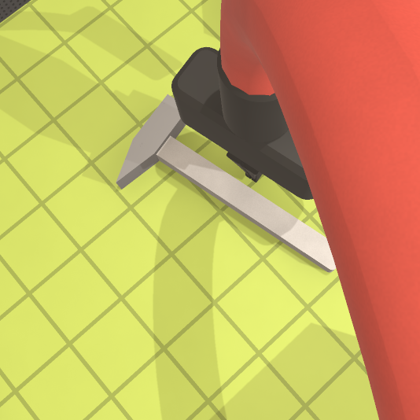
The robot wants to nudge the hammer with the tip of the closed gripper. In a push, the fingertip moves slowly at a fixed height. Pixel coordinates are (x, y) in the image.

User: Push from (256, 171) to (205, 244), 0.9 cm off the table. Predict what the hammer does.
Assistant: It slides, and turns clockwise by about 40° (seen from above).
